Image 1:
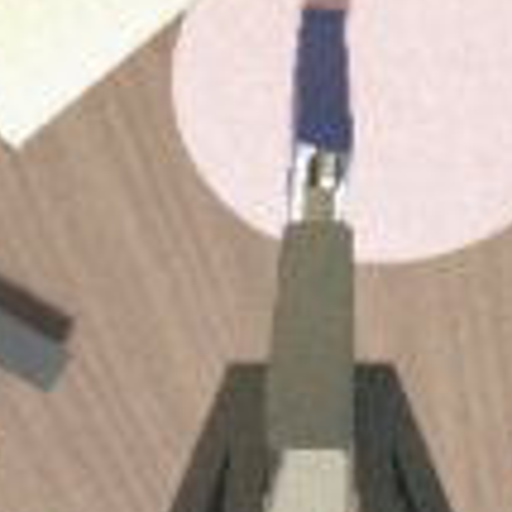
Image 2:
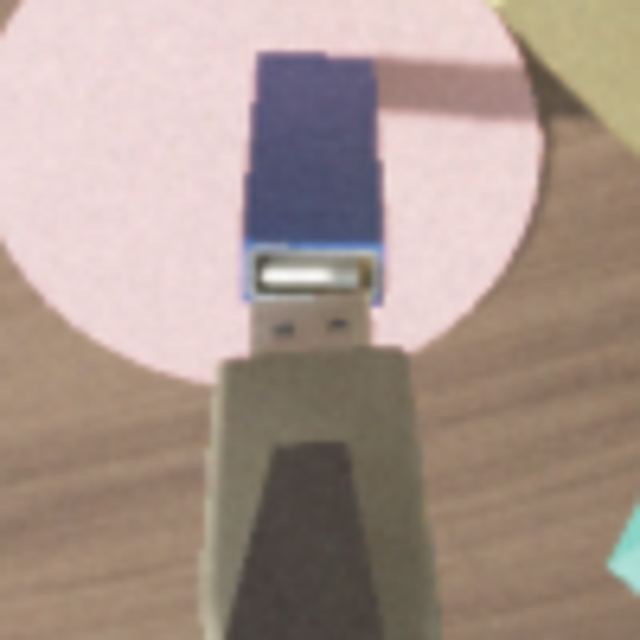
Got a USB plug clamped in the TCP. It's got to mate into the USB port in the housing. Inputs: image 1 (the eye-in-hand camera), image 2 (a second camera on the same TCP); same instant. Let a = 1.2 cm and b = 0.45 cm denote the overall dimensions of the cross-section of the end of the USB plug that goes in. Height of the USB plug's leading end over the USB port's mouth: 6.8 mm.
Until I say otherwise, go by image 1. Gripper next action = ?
Roll the USB plug 6° clockwise, as seen from its tail end. Then slide it straight in.
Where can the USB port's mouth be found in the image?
[319, 193]
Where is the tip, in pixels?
[320, 222]
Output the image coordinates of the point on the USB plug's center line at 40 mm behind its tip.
[309, 439]
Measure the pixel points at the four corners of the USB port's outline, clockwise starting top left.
[306, 153], [343, 156], [332, 231], [296, 228]
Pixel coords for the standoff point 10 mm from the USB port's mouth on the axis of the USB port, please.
[320, 236]
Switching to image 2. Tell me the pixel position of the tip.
[311, 313]
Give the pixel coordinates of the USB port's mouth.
[312, 274]
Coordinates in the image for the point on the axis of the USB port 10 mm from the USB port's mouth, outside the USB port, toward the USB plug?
[312, 332]
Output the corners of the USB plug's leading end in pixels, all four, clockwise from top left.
[249, 299], [370, 289], [373, 327], [254, 336]
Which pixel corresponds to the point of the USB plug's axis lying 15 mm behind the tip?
[314, 405]
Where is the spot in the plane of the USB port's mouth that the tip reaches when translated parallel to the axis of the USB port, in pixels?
[312, 275]
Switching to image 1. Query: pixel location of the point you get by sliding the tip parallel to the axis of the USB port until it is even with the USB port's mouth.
[319, 193]
